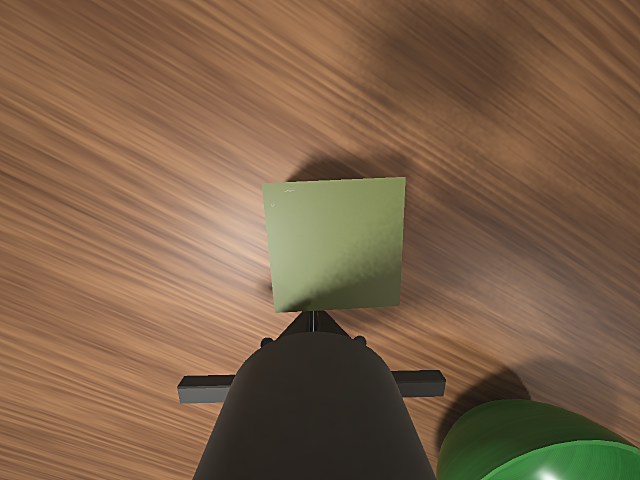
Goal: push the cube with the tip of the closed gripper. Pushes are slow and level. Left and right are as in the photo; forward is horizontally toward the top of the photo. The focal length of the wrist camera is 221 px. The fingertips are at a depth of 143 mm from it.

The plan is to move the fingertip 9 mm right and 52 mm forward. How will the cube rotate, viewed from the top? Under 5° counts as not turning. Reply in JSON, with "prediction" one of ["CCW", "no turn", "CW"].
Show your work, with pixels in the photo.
The push goes from (313, 310) to (327, 231).
In the photo, it goes mostly up.
The center of mass is at (330, 235). Projected to the push's height, it's at (328, 228).
The push's line passes through the center of mass.
Pushing up, through the center of mass, slides it with almost no turn.
Answer: {"prediction": "no turn"}

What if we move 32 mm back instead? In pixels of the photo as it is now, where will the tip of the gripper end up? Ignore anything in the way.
(314, 352)

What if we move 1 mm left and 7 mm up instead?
(312, 317)
